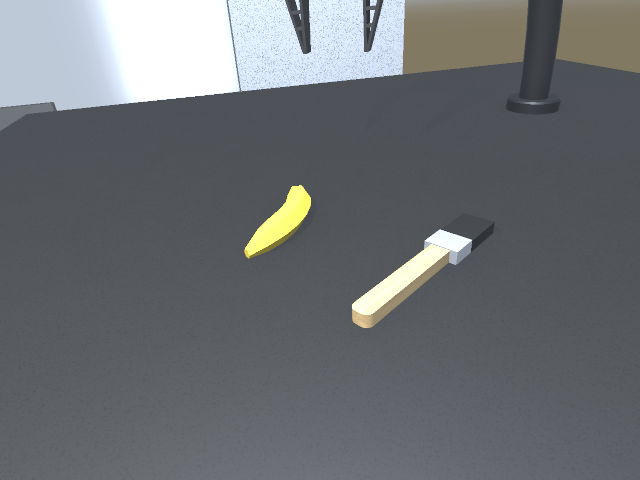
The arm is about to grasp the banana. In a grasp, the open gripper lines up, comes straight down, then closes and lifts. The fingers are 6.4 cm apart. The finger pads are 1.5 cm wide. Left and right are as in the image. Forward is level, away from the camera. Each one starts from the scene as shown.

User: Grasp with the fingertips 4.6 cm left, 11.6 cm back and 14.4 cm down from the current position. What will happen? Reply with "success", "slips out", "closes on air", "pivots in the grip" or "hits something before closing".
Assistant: success

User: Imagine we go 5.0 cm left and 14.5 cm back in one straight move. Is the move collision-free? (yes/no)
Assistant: yes
